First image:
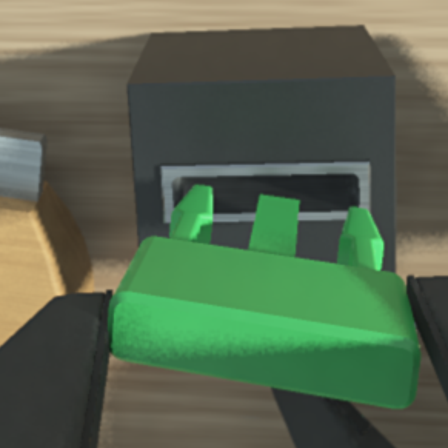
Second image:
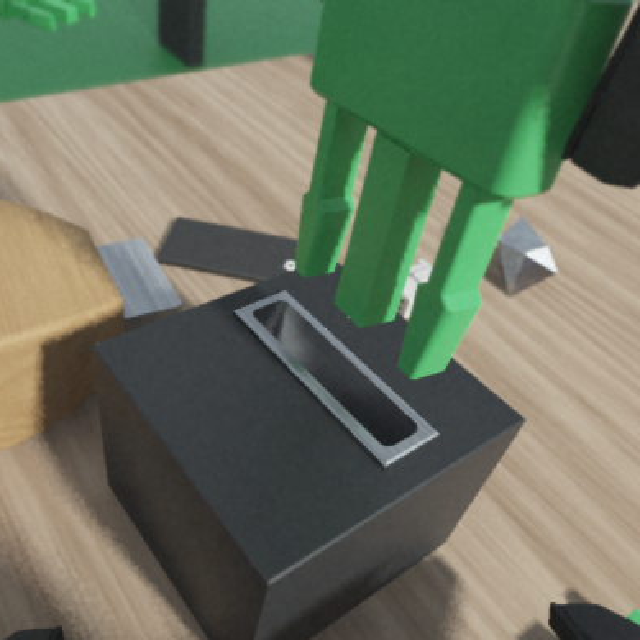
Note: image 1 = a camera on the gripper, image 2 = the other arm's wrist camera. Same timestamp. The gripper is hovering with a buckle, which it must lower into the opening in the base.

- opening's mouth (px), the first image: (265, 194)
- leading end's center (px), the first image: (278, 213)
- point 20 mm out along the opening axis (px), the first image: (267, 242)
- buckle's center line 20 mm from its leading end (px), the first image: (271, 259)
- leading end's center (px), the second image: (362, 314)
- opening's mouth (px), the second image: (329, 366)
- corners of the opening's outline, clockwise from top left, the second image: (249, 312), (283, 298), (422, 429), (386, 450)
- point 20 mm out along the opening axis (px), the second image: (354, 274)
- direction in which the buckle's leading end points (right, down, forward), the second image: [-0.12, 0.75, 0.65]
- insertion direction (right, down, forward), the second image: [-0.09, 0.66, 0.74]
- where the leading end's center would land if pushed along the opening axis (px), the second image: (346, 369)
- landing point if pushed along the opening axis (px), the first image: (275, 184)
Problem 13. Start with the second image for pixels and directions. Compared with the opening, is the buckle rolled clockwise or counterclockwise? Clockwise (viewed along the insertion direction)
clockwise
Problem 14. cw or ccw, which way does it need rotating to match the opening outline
ccw
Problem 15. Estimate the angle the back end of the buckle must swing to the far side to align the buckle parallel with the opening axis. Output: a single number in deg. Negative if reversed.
-7.2
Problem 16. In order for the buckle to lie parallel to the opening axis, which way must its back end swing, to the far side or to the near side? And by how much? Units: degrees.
7.2° to the near side
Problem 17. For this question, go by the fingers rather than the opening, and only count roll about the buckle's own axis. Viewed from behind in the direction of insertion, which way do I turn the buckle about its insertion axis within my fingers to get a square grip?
Anticlockwise
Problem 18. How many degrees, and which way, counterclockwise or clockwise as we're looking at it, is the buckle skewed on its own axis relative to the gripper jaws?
8.2 degrees clockwise
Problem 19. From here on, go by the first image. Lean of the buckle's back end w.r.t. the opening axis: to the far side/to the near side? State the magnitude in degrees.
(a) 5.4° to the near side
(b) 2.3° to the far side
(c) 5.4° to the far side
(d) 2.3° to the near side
a
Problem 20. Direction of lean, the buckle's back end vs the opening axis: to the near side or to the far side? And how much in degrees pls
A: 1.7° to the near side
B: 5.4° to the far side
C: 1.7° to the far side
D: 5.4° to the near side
D
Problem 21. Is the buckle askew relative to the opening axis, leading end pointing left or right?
right
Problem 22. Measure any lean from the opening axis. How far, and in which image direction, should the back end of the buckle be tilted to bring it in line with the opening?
4.8° to the right
